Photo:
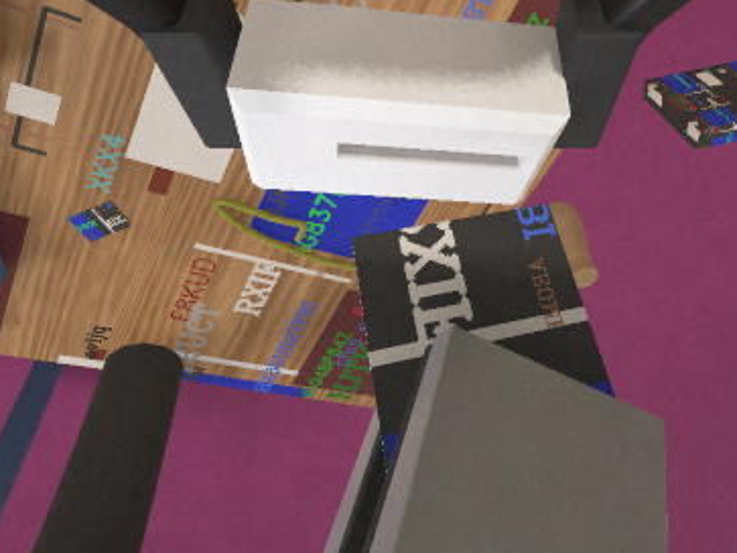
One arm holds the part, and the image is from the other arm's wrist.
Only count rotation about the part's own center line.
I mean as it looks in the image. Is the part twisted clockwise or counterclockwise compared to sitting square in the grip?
Counterclockwise
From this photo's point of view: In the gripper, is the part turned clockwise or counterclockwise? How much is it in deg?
Counterclockwise, 14.0°
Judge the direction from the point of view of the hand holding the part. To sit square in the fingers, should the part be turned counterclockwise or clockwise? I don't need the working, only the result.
Clockwise
